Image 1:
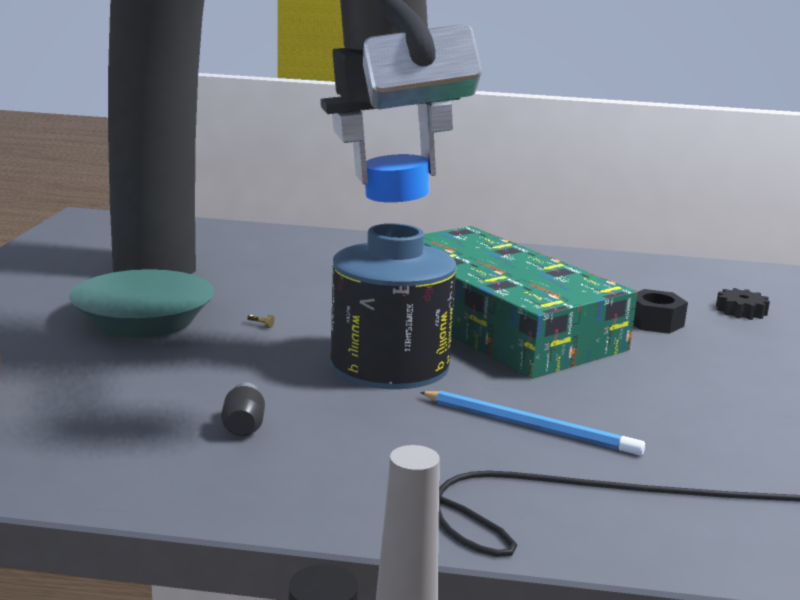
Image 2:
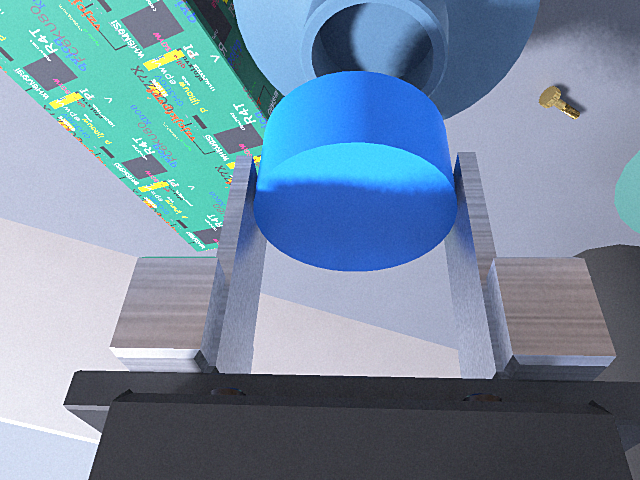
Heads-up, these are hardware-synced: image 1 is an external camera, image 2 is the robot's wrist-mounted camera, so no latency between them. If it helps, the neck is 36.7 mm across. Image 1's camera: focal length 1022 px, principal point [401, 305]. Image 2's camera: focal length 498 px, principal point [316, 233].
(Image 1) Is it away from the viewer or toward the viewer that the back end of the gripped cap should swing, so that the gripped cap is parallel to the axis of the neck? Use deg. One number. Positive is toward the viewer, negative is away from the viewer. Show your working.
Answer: If it were straight, the gripped cap would be seen about 76° from end-on
It's seen about 74° from end-on
Its back end leans 76 - 74 = 2° toward the viewer, so its leading end points away from the viewer
Answer: -2
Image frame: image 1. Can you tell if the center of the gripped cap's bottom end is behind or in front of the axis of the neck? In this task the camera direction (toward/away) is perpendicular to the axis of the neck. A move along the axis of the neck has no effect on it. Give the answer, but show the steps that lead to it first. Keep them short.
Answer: Image 1: leading end at [397, 193], neck at [395, 230]
Image 2: leading end at [354, 147], neck at [371, 61]
Let g be the gap along the axis, d the offset away from image 1's camera, and s the offset to the right in image 1
s ≈ -0.1 mm
In image 1 it looks 24.3 mm out along the axis: 0.96 g + 0.28 d = 24.3
In image 2 it looks 18.9 mm out along the axis: 0.56 g + 0.82 d - 0.1 s = 18.9
Solving: g = 23.2 mm, d = 7.2 mm
Answer: behind
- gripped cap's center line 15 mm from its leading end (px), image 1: [396, 170]
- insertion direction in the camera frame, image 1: [-0.05, 0.93, 0.35]
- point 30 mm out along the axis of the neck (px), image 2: [357, 145]
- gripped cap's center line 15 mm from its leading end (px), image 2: [353, 196]
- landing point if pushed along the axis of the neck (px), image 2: [364, 85]
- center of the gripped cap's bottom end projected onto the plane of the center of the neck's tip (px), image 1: [396, 227]
